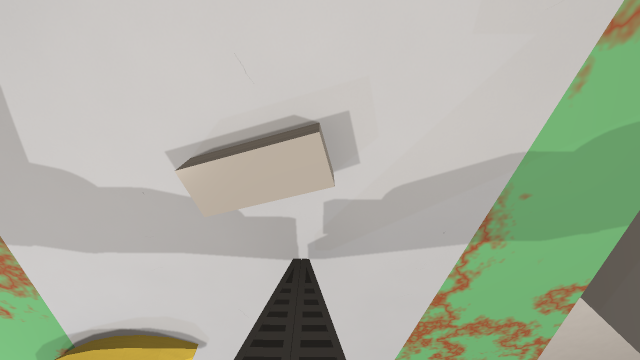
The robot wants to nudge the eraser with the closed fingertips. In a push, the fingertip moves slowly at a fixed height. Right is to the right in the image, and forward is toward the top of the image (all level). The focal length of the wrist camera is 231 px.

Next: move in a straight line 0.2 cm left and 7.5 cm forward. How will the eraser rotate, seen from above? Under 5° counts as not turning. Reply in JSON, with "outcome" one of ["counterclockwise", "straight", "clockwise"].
{"outcome": "counterclockwise"}

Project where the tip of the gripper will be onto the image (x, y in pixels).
(288, 129)

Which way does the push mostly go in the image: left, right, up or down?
up

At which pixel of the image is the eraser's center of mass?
(259, 171)

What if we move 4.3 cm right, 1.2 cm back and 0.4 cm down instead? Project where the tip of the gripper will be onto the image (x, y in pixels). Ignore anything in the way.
(377, 274)

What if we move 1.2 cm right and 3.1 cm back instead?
(323, 301)

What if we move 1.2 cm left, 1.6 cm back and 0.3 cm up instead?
(281, 289)
